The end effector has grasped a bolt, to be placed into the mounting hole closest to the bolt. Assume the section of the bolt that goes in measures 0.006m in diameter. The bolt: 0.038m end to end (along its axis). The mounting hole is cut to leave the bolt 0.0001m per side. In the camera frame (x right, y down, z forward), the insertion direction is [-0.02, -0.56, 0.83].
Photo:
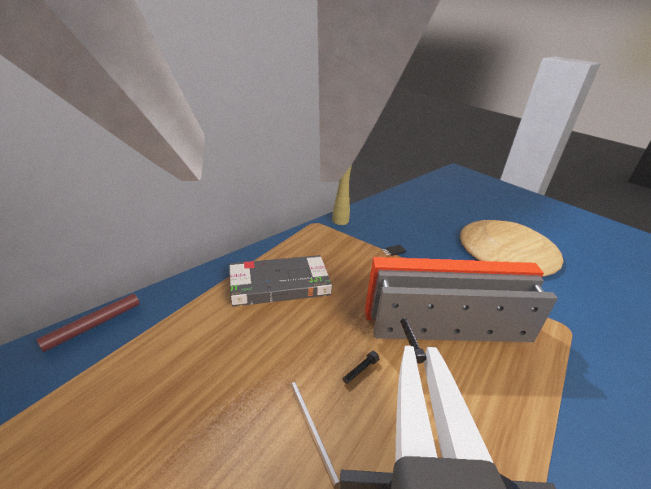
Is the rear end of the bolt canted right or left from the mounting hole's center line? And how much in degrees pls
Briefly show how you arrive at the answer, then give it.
Tip at x=403, y=320
30 mm back along its center line: x=416, y=351
If it were straight, that would be at x=412, y=351
The difference has a component of 4.5 px right
At about 1.42 px/mm, that's 4.5 / 1.42 = 3.2 mm
Its rear end leans asin(3.2 / 30) = 6° that way, so its tip points left
Answer: 6° right
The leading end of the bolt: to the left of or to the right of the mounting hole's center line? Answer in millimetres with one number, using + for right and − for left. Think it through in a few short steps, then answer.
Tip at x=403, y=320, mounting hole at x=394, y=305
Gap along the axis ≈ 17.5 mm
Pushed straight in, it lands at x=399, y=304
Its miss has a component of 4.8 px right
Scale that way ≈ 1.23 px/mm
Offset = 4.8 / 1.23 = 3.9 mm
Answer: 3.9
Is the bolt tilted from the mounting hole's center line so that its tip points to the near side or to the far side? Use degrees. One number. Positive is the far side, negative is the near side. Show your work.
If it were straight, the bolt would be seen about 47° from end-on
It's seen about 50° from end-on
Its rear end leans 50 - 47 = 3° to the far side, so its tip points to the near side
Answer: -3
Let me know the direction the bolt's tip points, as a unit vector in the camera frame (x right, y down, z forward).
[-0.13, -0.56, 0.82]
